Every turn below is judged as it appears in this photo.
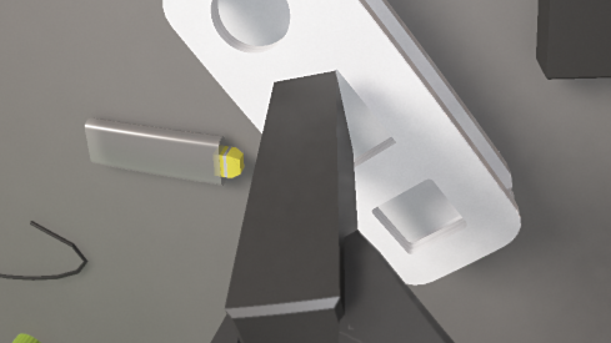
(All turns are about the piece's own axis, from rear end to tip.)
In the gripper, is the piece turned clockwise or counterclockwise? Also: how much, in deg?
clockwise, 26 degrees
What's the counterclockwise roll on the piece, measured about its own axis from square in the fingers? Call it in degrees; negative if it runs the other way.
-26
